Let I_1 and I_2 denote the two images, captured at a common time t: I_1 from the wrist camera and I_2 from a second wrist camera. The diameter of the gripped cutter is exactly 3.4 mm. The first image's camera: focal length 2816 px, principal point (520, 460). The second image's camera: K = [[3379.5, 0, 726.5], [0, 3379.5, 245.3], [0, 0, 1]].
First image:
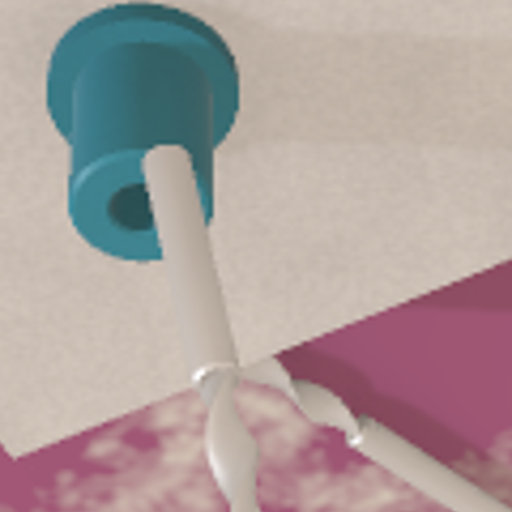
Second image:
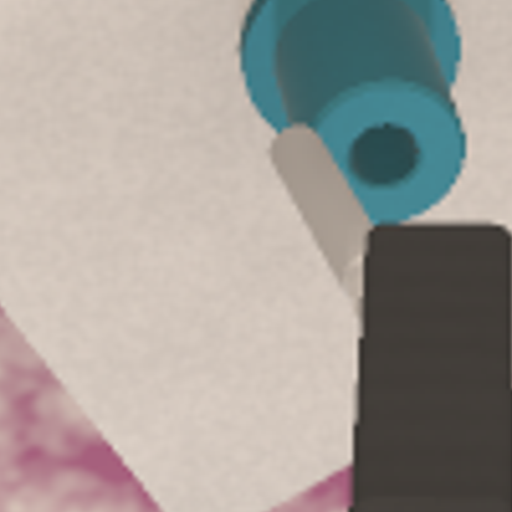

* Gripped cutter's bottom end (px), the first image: (165, 159)
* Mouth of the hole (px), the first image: (141, 210)
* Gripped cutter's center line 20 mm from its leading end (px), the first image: (211, 358)
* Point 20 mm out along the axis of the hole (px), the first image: (137, 398)
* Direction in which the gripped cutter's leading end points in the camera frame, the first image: [-0.23, -0.73, 0.64]
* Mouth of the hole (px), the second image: (385, 156)
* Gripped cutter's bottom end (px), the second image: (295, 149)
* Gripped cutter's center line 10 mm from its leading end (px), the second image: (328, 205)
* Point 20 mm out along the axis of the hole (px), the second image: (440, 323)
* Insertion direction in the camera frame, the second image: [-0.24, -0.51, 0.83]
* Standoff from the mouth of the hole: 1.4 mm
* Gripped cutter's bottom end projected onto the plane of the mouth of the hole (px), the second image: (292, 138)
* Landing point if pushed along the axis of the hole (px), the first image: (165, 147)

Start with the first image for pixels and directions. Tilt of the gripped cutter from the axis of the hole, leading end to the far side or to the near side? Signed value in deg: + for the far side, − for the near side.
-3.3

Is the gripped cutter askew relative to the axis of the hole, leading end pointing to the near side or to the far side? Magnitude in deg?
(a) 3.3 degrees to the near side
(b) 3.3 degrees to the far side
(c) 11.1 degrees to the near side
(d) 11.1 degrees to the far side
a

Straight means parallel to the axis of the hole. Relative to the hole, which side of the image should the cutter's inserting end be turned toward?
Right

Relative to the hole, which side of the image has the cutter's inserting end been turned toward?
Left

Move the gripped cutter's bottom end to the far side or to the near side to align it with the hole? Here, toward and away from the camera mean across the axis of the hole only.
Far side

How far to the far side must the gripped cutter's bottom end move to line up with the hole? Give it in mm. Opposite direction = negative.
5.8

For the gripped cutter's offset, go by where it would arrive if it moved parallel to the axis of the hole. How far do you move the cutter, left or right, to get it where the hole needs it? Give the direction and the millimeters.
1.7 mm left

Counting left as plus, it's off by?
-1.7 mm
